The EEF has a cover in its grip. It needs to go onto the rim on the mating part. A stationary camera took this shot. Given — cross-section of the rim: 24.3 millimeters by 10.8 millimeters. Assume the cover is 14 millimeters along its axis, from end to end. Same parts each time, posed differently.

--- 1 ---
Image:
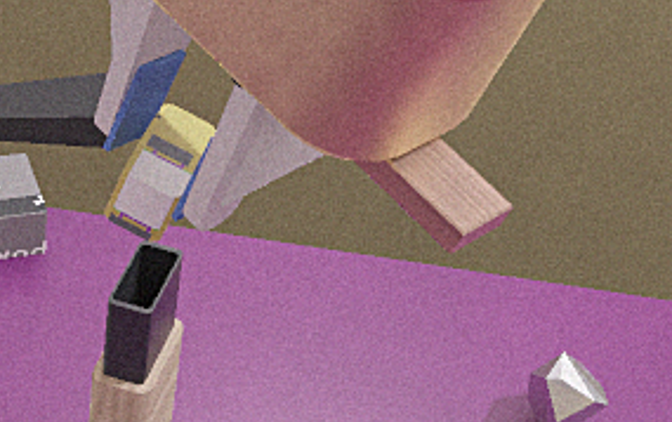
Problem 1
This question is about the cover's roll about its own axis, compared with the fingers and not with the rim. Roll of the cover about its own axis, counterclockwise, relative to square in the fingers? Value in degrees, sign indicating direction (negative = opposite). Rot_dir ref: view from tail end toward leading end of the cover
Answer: 26

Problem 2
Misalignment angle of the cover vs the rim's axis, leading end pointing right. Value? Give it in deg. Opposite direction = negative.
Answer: -15

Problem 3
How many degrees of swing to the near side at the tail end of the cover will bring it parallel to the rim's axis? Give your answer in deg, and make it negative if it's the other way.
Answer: -5
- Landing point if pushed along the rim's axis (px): (140, 285)
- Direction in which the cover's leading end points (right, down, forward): [-0.27, 0.56, 0.78]

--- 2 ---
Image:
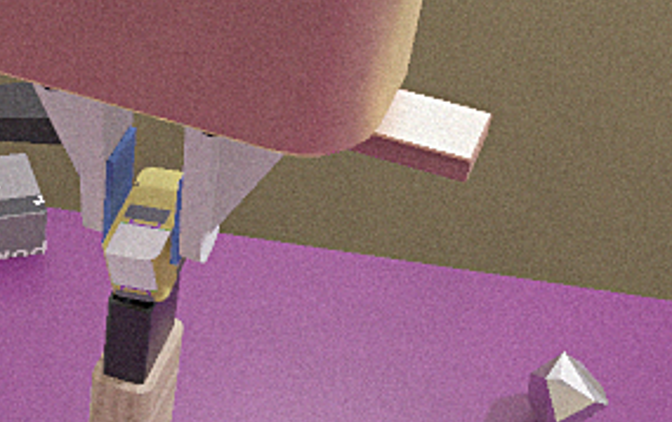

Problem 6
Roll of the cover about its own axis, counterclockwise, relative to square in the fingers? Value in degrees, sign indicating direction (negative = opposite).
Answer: 1

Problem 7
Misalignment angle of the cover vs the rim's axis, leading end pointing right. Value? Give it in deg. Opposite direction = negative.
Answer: 12

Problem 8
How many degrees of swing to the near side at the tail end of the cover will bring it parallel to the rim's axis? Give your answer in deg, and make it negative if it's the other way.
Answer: -7
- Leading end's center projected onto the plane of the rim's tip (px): (155, 278)
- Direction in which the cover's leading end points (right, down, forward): [0.21, 0.58, 0.79]

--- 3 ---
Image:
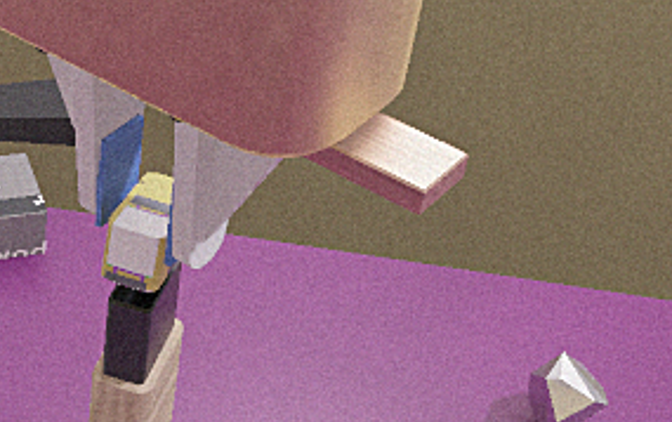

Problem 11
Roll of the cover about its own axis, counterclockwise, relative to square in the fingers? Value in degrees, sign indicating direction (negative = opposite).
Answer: 17

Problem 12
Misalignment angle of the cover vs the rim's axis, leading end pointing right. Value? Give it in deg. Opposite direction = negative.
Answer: -4

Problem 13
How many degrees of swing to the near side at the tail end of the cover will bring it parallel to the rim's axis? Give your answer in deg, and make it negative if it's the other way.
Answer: 9
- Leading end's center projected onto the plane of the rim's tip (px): (143, 284)
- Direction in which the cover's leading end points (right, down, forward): [-0.10, 0.77, 0.63]

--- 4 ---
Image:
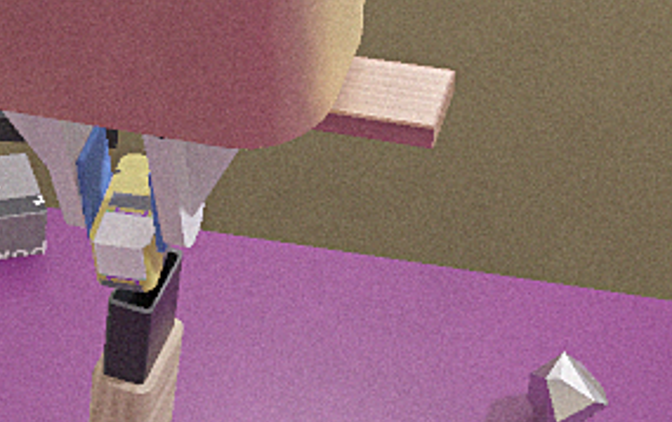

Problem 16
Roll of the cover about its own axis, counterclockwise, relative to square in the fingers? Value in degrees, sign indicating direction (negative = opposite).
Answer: 3

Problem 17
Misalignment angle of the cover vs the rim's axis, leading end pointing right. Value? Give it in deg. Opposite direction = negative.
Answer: 9

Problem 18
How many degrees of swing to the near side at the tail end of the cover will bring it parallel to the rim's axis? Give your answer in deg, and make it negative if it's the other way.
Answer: -8
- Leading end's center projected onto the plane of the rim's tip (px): (135, 291)
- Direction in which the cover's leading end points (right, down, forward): [0.15, 0.57, 0.81]
